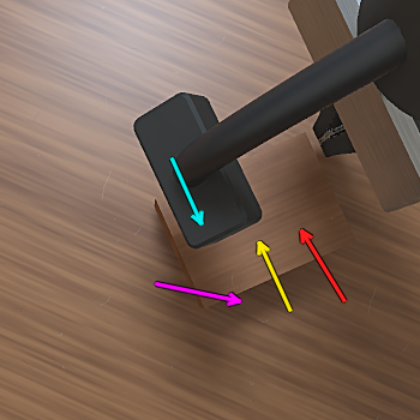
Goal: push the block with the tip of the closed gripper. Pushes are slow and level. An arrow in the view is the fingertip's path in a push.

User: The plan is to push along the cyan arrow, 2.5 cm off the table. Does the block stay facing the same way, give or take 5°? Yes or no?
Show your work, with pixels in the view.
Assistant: The push goes from (172, 158) to (201, 223).
In the view, it goes mostly down.
The center of mass is at (250, 222).
The push's line passes left of the center of mass.
Pushing down, left of the center of mass, turns it counterclockwise.
Answer: No
